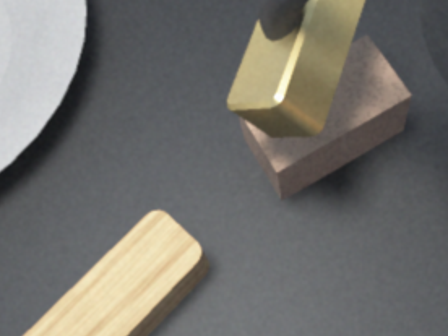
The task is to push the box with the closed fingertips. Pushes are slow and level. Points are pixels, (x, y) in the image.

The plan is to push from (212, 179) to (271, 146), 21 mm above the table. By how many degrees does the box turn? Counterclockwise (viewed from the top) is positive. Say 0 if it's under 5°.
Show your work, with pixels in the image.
In the image, it goes mostly right.
The center of mass is at (324, 118).
The push's line passes through the center of mass.
Pushing right, through the center of mass, slides it with almost no turn.
Answer: 0
